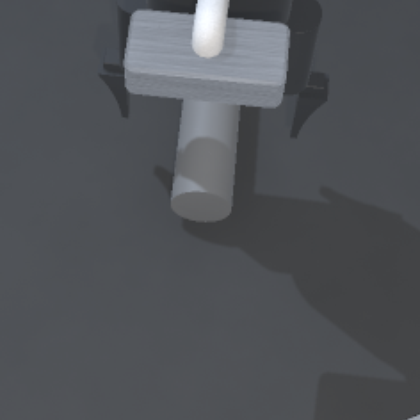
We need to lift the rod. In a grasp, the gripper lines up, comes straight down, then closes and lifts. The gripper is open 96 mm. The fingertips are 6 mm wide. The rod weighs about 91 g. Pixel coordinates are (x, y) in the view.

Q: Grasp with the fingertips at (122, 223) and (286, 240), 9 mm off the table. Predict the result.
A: The fingers miss it, and close on air.
